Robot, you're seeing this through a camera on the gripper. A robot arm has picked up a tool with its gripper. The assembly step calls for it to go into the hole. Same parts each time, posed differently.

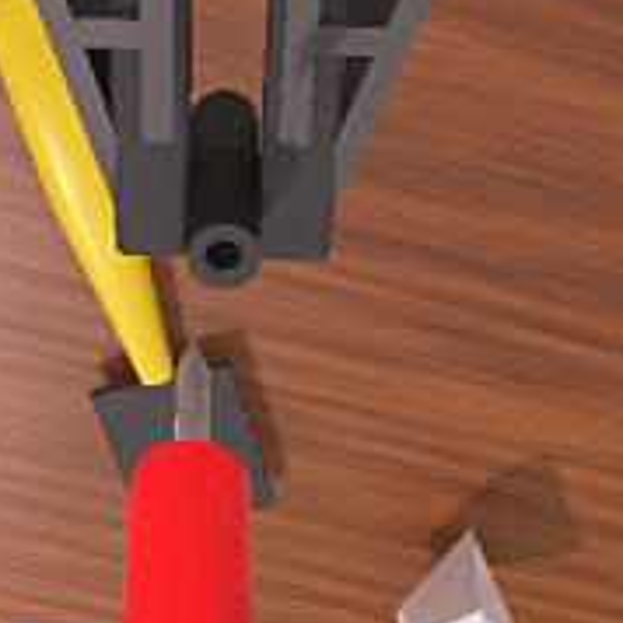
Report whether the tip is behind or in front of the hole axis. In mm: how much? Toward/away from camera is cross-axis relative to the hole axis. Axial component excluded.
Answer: 1.3 mm behind
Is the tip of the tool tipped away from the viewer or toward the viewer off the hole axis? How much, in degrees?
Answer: 1° away
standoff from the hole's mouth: 11.2 mm

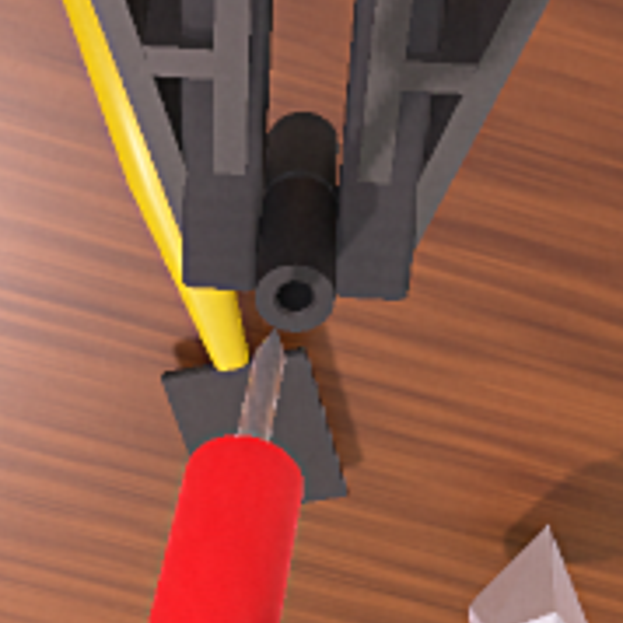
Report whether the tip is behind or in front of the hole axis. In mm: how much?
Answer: 2.6 mm behind
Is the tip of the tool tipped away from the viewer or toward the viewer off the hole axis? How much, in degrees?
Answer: 0°
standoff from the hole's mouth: 1.0 mm

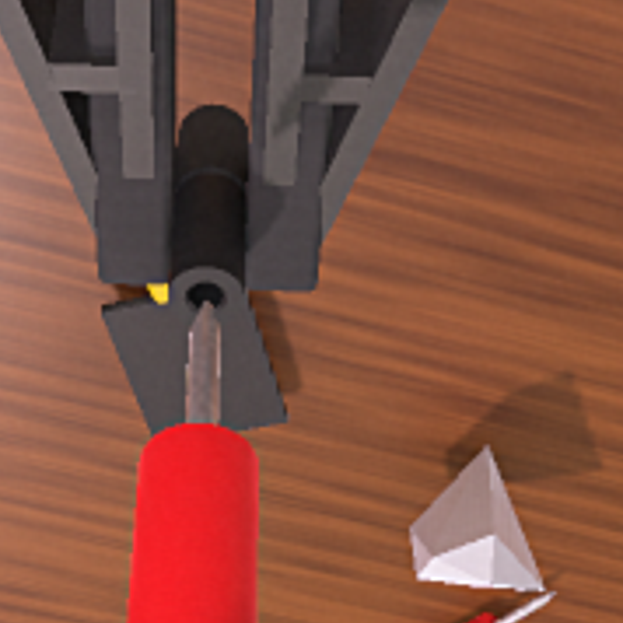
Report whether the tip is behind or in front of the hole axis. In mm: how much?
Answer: 3.7 mm in front
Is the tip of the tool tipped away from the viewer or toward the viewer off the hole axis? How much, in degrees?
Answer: 0°
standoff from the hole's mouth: 5.0 mm

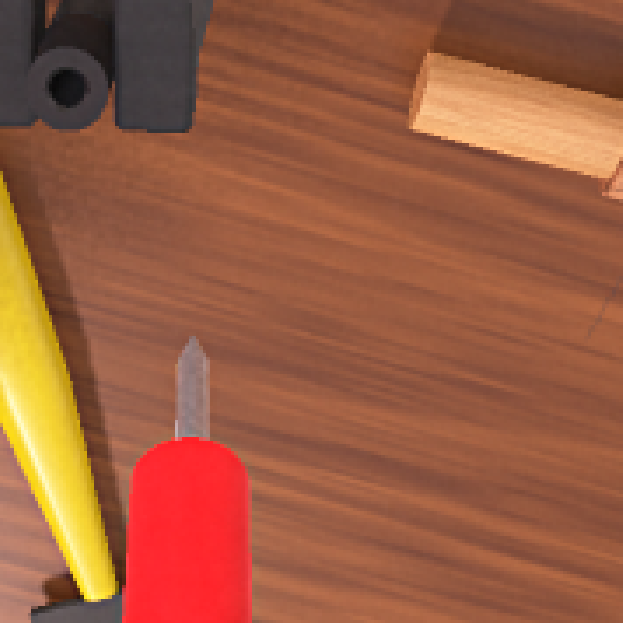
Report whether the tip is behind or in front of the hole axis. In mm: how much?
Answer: 17.4 mm behind
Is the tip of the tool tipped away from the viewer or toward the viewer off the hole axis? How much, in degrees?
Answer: 14° toward
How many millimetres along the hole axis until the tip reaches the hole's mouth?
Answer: Unclear from nearly end-on: about 0 to 13 mm. A side view would help.

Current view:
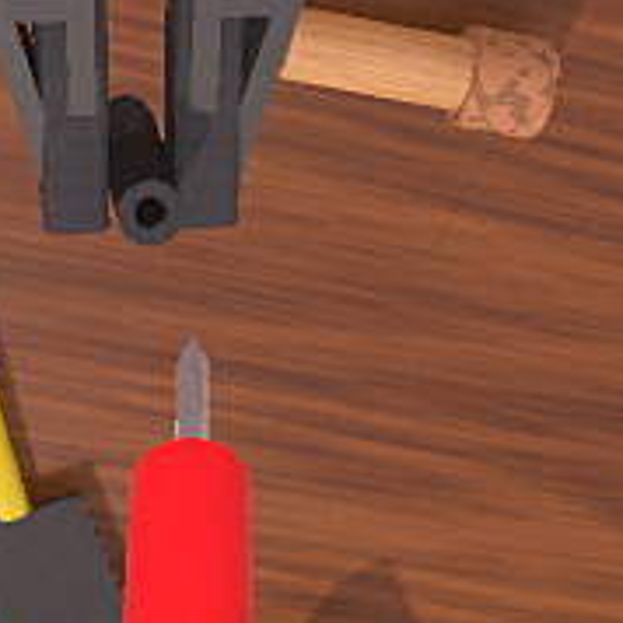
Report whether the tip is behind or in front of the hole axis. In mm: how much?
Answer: 1.4 mm in front
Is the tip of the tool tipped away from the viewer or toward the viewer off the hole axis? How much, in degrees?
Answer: 6° toward
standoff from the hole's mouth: 29.9 mm

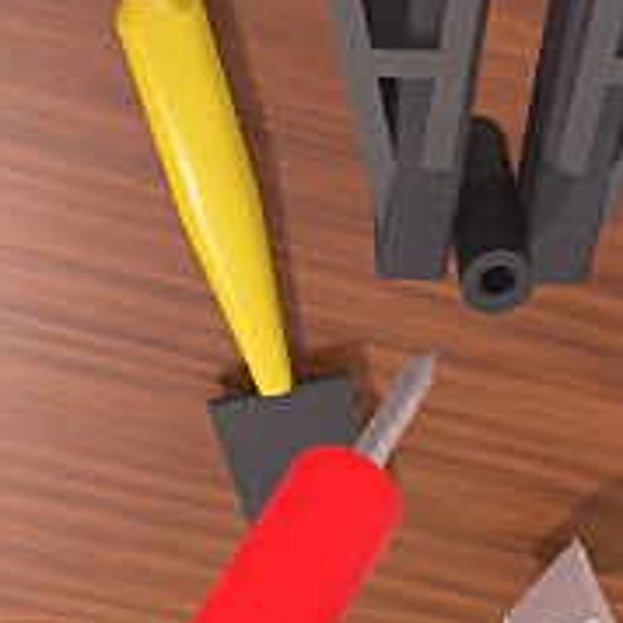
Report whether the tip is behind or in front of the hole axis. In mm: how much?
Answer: 5.1 mm in front
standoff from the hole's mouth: 15.3 mm

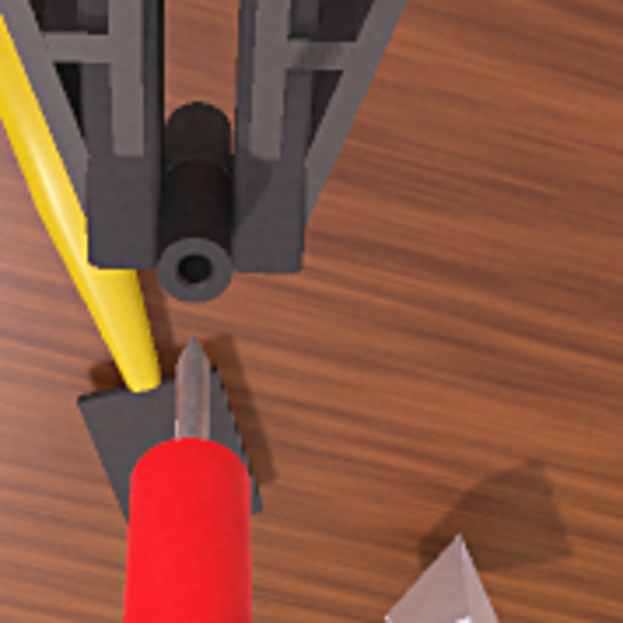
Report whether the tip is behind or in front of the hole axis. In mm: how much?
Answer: 0.0 mm
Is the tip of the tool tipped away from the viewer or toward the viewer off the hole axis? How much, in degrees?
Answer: 0°
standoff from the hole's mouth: 10.0 mm
